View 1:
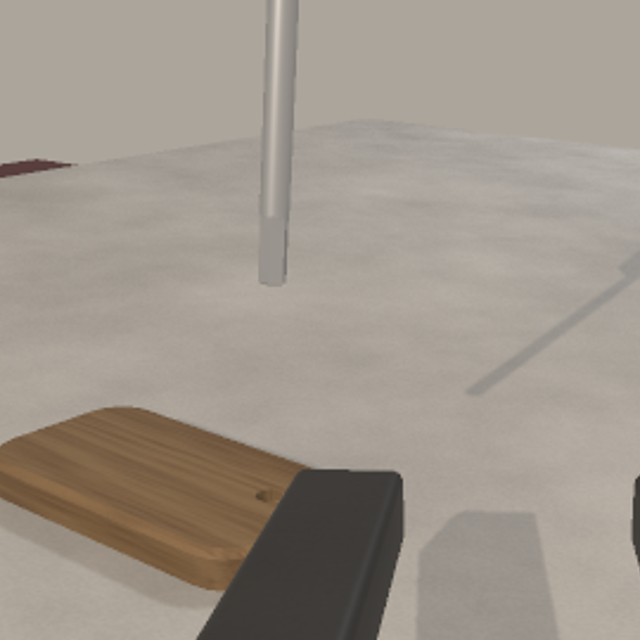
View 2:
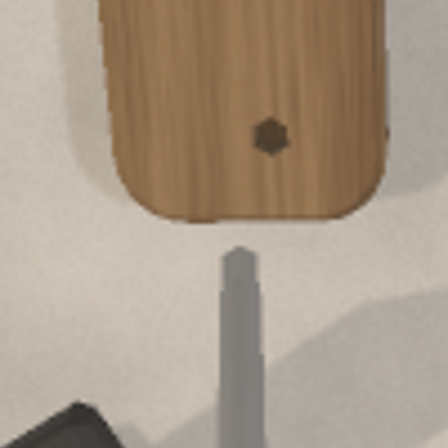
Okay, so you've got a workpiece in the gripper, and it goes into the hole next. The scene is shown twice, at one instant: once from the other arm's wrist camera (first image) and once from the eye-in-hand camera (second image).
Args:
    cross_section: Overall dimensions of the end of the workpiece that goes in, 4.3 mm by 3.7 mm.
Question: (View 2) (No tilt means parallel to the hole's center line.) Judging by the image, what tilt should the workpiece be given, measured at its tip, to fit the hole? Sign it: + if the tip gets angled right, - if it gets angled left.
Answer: 5°
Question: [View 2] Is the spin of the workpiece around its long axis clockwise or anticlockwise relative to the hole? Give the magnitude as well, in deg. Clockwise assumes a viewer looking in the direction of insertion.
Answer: Hard to tell from this view: somewhere between 18° clockwise and 12° anticlockwise. I'd look again from closer, or from another side.
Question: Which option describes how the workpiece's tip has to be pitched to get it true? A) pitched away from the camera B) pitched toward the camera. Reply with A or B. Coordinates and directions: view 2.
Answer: B
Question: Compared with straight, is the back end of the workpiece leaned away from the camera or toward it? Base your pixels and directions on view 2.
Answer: Toward the camera
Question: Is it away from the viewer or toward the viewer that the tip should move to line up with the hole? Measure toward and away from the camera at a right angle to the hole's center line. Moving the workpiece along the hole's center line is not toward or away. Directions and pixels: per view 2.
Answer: toward
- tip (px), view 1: (271, 283)
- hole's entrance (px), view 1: (268, 495)
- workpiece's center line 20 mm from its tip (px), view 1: (277, 144)
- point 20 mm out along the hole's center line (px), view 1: (264, 382)
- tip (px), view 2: (240, 263)
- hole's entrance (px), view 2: (270, 136)
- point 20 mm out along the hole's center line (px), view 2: (255, 191)
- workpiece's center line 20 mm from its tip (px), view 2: (240, 334)
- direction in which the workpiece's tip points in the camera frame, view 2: [-0.07, -0.55, 0.83]
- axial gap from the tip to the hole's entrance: 36.5 mm
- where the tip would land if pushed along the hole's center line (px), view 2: (270, 155)
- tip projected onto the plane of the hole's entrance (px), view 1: (278, 499)
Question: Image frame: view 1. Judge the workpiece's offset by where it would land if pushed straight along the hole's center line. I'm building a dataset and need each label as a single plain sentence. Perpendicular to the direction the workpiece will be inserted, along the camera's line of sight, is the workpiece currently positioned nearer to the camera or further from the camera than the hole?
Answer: It is positioned nearer to the camera.
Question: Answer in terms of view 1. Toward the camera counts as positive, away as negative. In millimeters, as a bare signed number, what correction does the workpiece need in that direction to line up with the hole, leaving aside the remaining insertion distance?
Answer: -1.7
